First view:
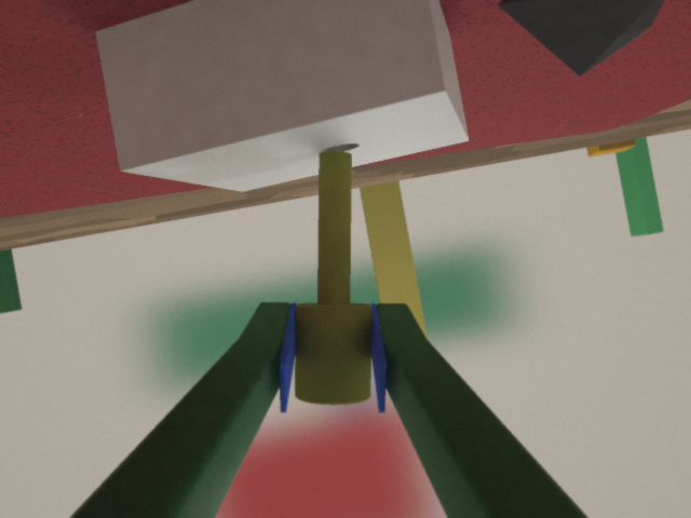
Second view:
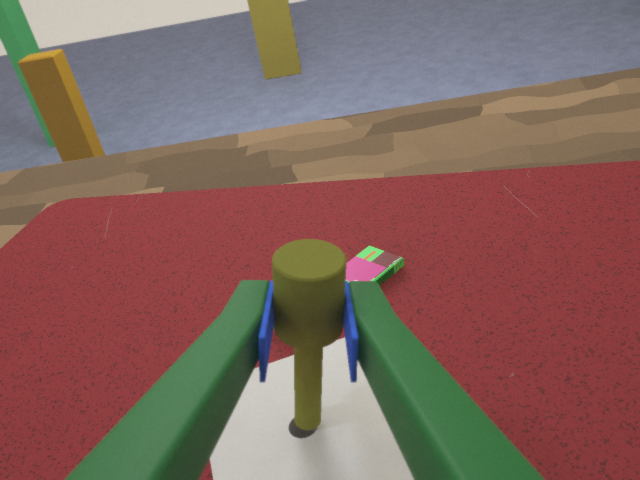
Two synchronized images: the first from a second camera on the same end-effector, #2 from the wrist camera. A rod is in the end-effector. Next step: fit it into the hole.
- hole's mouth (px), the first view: [340, 148]
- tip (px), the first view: [335, 154]
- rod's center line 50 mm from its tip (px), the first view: [333, 358]
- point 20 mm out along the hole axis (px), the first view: [355, 229]
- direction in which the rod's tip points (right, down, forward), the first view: [0.01, -1.00, 0.01]
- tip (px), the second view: [307, 419]
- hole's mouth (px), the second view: [303, 425]
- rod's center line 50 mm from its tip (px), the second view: [309, 288]
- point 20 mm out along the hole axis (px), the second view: [290, 379]
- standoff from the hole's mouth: 1 mm
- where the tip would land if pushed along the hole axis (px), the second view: [308, 421]
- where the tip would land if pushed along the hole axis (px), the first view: [334, 150]
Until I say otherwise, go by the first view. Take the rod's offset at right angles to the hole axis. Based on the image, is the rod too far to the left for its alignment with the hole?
Yes
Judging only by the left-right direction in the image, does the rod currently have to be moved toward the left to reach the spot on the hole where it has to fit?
No
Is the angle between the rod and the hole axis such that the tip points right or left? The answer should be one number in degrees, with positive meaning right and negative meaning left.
11
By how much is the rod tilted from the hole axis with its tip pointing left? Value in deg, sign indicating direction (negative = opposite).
-11
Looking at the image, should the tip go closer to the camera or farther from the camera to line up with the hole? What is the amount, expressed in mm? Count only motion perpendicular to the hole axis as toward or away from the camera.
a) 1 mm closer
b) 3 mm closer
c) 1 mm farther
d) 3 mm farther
a
